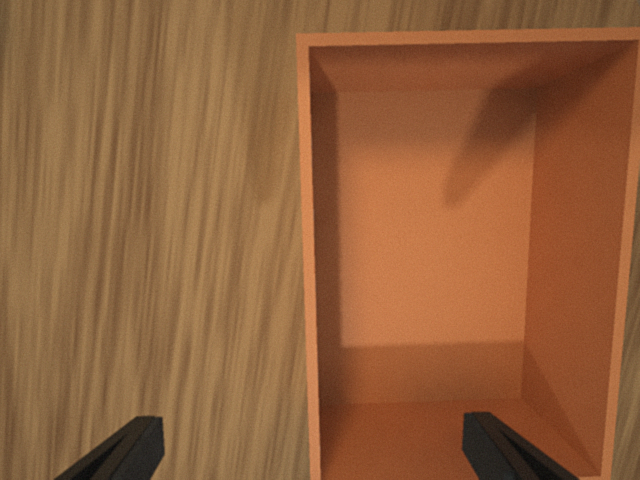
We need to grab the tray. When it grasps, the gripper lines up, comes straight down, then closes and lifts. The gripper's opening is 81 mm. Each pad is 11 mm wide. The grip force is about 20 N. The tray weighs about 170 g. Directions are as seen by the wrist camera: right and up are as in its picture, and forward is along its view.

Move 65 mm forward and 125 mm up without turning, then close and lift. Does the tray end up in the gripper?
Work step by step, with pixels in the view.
Open fingertips: [228, 82] and [405, 83]
Their height above the table: 14 mm
Way in: a finger hits the tray at [439, 43].
Answer: No.

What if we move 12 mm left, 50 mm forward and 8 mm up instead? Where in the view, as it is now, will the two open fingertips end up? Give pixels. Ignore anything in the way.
[189, 348] and [384, 346]

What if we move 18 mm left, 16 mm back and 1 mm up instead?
[50, 472] and [411, 467]

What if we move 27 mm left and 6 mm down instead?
[64, 458] and [362, 454]

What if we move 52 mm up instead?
[164, 242] and [461, 241]
